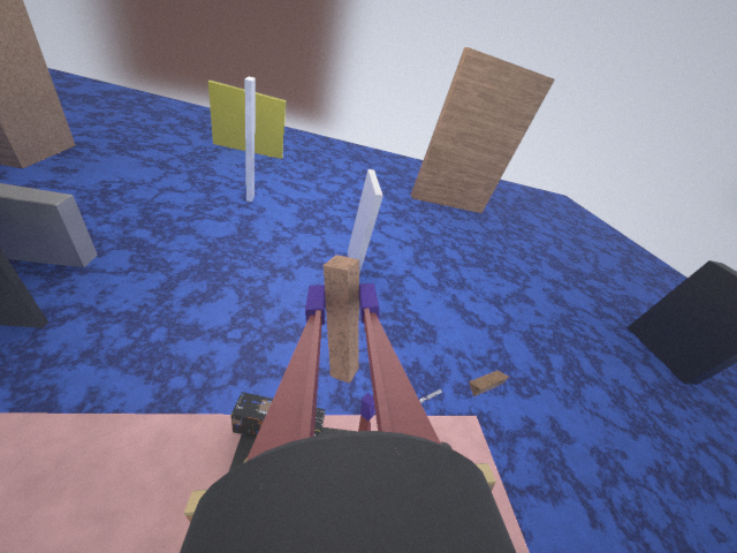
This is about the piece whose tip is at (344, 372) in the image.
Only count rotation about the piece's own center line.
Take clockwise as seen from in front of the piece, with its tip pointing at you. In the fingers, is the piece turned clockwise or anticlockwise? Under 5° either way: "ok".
Anticlockwise

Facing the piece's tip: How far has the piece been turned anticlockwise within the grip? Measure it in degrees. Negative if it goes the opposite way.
27.9

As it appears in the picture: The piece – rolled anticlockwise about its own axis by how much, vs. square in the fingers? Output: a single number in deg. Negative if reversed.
-27.9
